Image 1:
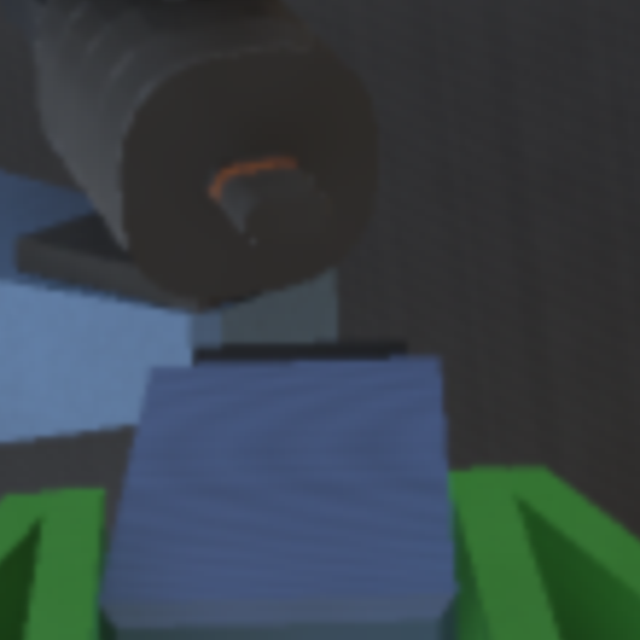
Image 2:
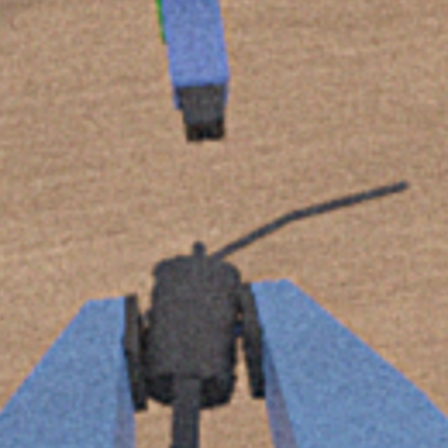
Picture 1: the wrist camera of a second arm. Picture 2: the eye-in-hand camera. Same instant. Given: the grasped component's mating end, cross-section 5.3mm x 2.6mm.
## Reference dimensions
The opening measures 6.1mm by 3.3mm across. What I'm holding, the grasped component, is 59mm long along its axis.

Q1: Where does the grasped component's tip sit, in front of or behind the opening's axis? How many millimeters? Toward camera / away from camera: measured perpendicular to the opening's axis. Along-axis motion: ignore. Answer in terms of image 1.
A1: 4 mm in front
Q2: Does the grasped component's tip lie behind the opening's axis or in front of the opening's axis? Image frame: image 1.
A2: in front
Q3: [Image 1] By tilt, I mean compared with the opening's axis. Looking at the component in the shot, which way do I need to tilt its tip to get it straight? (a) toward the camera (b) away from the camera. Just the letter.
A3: a
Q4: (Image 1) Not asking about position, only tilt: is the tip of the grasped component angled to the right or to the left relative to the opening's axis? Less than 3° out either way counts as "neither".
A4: right
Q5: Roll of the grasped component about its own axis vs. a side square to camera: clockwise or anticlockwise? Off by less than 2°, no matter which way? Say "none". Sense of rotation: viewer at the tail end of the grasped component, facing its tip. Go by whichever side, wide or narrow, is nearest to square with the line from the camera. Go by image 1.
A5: anticlockwise
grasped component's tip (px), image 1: (287,218)
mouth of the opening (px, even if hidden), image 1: (303,413)
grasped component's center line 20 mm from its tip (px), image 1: (179,90)
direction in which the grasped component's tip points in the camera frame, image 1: [0.31, 0.29, -0.90]
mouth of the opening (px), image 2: (205,132)
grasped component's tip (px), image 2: (199,249)
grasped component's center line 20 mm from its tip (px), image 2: (191,352)
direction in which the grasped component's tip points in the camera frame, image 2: [0.08, -0.89, 0.44]
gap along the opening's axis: 22 mm
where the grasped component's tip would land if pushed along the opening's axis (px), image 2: (185,132)
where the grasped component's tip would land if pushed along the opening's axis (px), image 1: (274,341)
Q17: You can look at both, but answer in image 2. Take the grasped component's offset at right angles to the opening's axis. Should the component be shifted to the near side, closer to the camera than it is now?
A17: No
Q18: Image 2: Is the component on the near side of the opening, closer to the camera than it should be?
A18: Yes
